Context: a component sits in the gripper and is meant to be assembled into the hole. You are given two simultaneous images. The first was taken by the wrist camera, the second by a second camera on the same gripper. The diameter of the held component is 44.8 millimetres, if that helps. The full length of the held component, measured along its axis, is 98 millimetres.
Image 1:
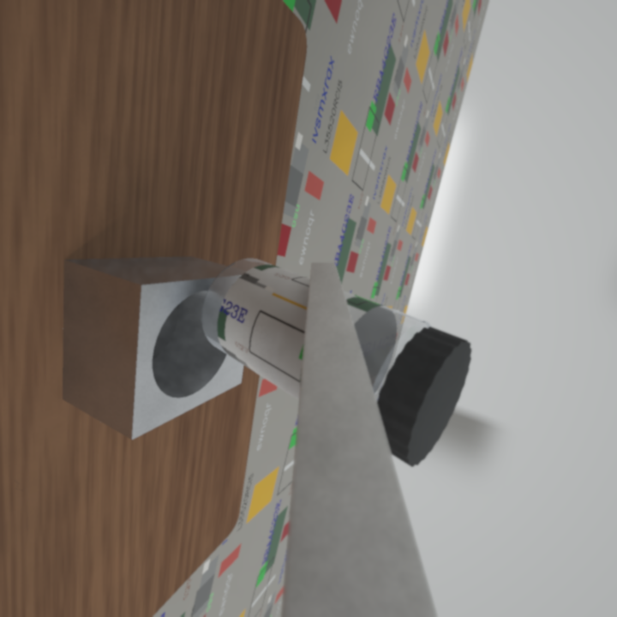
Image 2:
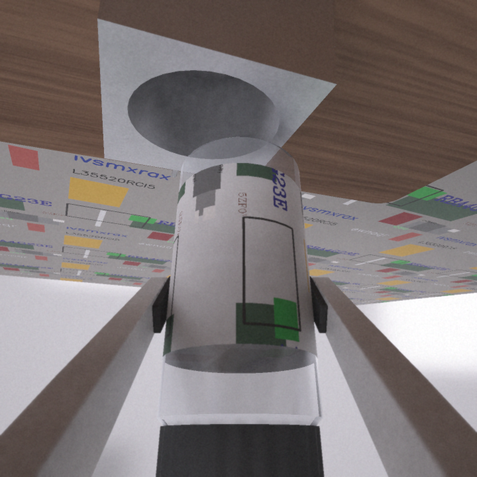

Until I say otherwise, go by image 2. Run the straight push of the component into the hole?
Not yet. Swing the component's back end 13° away from the camera, pivoting on its leading end. Shift the component 13.3 mm left and 21.3 mm towards the camera. Then guide it straight in.
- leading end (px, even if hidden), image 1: (240, 304)
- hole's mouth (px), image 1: (197, 344)
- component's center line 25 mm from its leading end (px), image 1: (278, 323)
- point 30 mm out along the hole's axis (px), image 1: (252, 366)
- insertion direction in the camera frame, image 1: [-0.88, -0.25, 0.41]
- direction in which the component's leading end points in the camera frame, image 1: [-0.75, -0.32, 0.58]
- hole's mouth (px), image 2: (204, 123)
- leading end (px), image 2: (239, 175)
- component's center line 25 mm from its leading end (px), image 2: (239, 232)
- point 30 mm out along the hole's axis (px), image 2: (199, 208)
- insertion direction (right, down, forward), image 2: [0.03, -0.96, 0.26]
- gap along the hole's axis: 7.9 mm
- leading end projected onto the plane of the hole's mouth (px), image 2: (240, 157)
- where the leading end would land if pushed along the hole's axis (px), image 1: (227, 300)
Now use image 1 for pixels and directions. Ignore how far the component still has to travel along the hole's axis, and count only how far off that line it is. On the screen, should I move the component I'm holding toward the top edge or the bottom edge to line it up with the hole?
bottom
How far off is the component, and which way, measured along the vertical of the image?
23.5 mm toward the top
